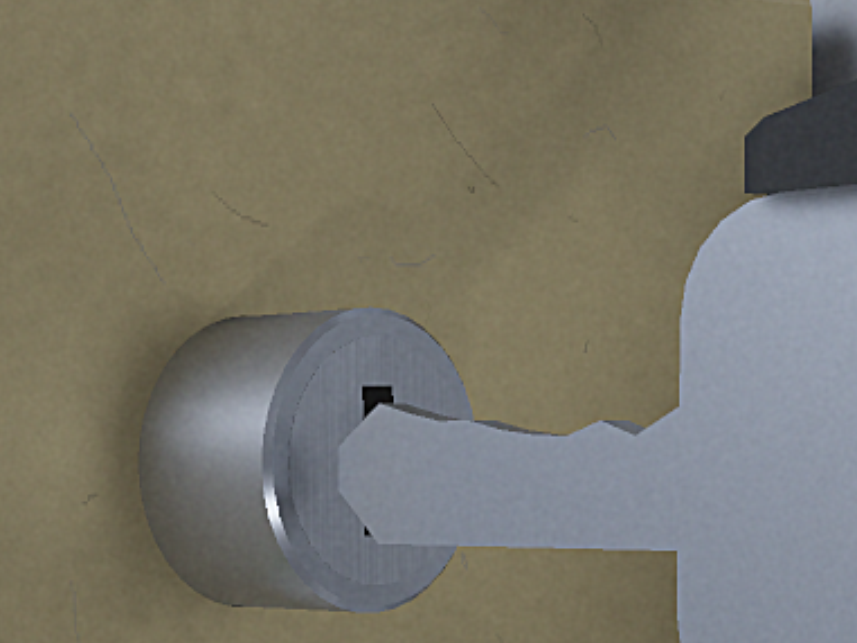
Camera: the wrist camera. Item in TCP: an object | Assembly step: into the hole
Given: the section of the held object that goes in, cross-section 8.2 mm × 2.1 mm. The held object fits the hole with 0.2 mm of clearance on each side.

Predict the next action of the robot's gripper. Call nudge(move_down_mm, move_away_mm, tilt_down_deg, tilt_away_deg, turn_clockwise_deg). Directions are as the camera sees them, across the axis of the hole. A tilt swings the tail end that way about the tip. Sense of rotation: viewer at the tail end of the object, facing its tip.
nudge(-0.4, 4.4, 0, 0, -2)
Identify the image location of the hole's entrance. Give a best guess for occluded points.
(378, 460)
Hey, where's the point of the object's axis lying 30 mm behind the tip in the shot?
(821, 464)
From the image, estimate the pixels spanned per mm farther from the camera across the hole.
12.3
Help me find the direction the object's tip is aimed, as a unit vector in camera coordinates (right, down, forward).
[-0.58, -0.05, 0.81]
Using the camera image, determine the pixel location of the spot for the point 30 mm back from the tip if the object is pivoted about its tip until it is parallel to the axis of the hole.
(821, 464)
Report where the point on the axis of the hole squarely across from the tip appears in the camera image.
(408, 460)
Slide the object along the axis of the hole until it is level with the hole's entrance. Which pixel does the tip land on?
(322, 468)
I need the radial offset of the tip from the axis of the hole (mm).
4 mm
